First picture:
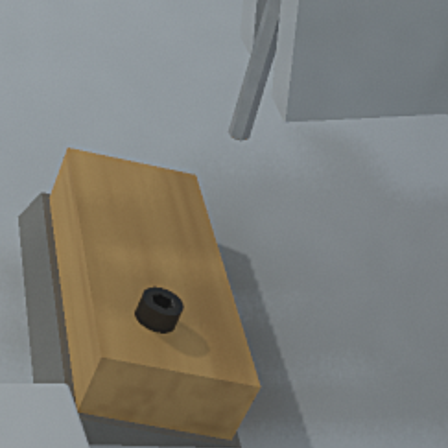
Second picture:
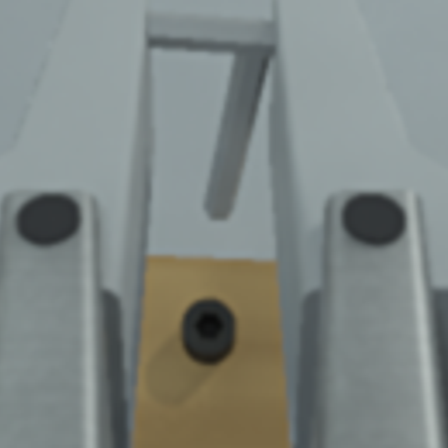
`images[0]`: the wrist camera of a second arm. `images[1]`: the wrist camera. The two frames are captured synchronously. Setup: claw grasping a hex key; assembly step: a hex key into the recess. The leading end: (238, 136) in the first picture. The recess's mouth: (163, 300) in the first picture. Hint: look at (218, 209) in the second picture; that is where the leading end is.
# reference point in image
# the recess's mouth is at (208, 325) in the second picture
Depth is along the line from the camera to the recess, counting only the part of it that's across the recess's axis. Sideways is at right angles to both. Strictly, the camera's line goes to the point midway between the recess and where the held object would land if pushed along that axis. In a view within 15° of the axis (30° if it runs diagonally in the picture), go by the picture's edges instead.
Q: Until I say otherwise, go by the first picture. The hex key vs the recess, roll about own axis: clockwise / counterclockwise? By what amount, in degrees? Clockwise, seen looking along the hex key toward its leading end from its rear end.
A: Hard to tell from this view: somewhere between 10° clockwise and 22° counterclockwise. A closer look or another angle would help.

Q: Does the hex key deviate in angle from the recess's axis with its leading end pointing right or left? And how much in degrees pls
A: right, 7°

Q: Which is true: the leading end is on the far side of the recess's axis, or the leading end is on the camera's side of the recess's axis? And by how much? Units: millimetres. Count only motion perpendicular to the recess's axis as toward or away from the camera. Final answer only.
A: far side, 1 mm

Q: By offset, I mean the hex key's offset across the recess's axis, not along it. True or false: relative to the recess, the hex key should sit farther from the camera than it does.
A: False

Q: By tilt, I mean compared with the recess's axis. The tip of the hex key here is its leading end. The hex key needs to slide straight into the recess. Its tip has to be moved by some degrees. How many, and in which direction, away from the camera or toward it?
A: 4 degrees, away from the camera.

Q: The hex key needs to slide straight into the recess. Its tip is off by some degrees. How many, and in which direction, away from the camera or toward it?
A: 4 degrees, toward the camera.

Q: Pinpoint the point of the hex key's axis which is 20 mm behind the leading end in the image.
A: (272, 21)

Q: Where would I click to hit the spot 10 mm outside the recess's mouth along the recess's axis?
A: (183, 258)

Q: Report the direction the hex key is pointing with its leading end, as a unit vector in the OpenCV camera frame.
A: [-0.15, 0.85, 0.51]

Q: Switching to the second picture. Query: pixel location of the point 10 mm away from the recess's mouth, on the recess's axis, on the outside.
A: (208, 295)

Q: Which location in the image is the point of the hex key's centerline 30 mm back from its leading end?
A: (256, 40)

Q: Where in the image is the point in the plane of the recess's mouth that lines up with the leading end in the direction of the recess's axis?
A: (217, 328)

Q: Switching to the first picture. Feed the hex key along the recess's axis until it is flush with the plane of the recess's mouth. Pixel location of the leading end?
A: (164, 297)
